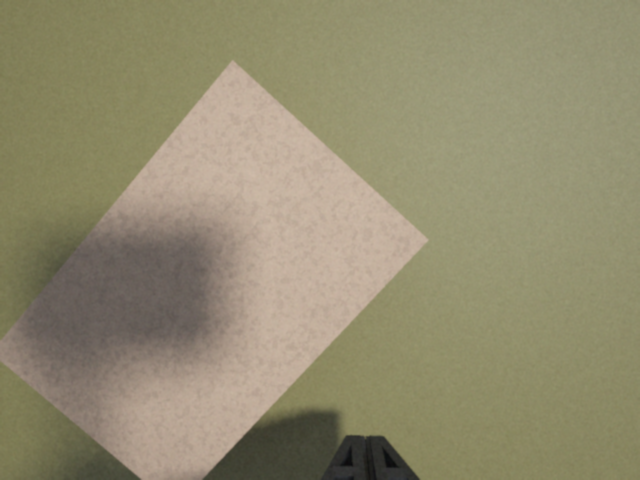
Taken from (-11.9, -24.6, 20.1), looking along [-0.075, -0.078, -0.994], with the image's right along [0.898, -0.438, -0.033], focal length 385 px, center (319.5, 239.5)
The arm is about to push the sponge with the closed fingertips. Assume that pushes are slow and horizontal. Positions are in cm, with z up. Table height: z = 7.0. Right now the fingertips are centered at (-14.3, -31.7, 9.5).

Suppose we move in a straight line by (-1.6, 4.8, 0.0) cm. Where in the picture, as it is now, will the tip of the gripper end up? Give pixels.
(242, 335)

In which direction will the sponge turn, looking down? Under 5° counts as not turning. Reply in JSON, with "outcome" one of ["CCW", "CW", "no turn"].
{"outcome": "no turn"}
